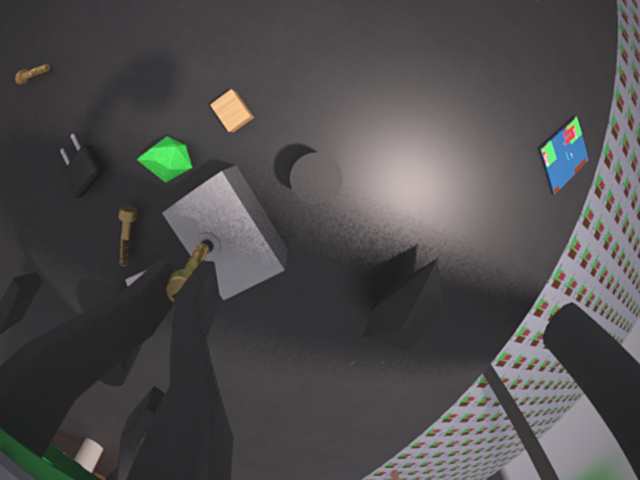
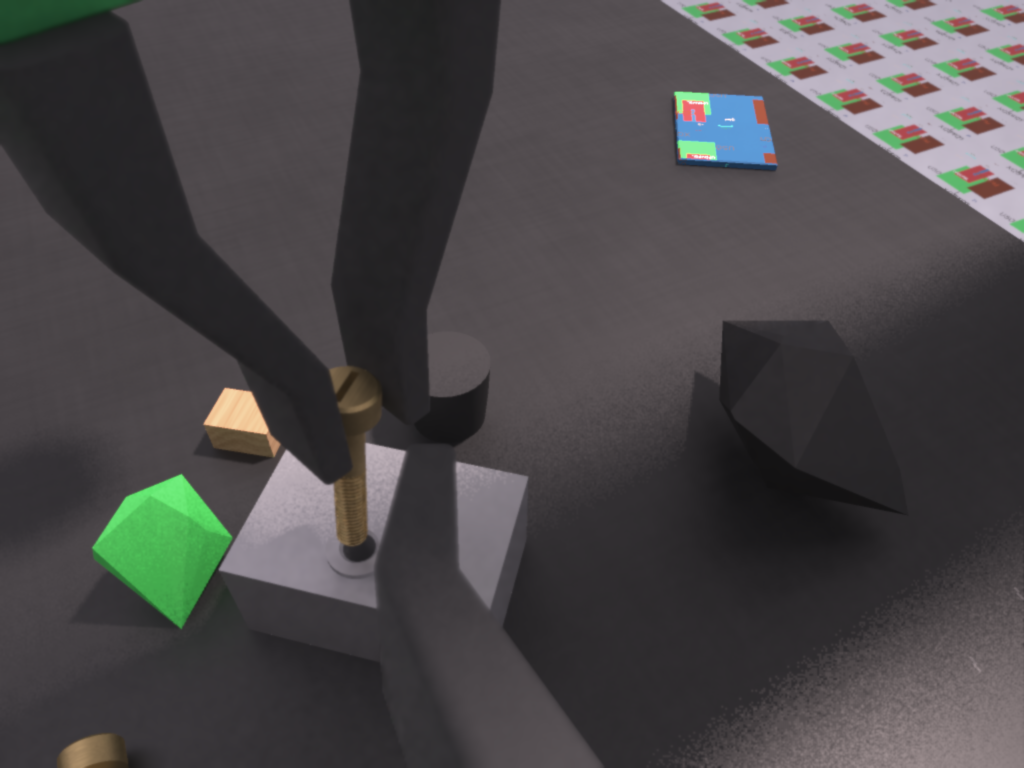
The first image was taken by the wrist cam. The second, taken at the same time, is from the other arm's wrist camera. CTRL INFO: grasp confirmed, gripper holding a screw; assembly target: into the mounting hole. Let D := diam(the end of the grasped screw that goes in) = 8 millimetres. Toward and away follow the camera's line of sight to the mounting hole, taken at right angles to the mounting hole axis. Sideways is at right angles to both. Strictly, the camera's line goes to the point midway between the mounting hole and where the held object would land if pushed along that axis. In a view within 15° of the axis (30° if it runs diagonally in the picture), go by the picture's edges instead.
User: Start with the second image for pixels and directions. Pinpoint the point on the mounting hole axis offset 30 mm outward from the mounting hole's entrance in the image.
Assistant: (341, 477)
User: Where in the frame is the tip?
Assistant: (352, 534)
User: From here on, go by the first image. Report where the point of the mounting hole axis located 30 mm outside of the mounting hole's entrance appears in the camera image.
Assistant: (188, 268)
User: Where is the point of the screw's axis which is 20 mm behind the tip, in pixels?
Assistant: (195, 263)
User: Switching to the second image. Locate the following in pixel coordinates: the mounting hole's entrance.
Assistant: (359, 545)
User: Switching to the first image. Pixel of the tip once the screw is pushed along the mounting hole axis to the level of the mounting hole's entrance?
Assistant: (205, 245)
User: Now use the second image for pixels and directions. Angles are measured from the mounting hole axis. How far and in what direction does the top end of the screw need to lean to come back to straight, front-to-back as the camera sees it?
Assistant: 4° toward the camera
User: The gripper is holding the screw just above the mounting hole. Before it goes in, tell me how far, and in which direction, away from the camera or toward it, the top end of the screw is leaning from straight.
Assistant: 4 degrees, away from the camera
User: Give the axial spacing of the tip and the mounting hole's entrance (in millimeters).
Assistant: 6
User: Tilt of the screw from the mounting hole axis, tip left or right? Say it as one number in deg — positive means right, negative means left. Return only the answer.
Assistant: -7
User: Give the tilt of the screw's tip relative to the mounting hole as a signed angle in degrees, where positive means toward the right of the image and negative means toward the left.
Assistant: -7°
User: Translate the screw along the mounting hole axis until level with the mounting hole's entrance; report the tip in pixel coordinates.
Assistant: (355, 546)
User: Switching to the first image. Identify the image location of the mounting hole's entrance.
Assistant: (206, 246)
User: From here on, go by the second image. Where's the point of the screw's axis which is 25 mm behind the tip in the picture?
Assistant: (349, 467)
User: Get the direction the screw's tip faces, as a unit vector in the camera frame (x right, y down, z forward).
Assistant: [-0.10, 0.75, 0.65]
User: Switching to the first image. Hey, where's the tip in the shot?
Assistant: (202, 249)
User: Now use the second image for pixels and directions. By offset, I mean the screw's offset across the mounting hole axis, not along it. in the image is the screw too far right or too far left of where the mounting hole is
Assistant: too far left
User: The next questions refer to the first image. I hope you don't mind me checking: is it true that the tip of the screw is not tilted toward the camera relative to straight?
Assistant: Yes
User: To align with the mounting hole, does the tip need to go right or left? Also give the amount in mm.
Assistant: 1 mm right
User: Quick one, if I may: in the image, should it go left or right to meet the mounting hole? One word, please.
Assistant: right
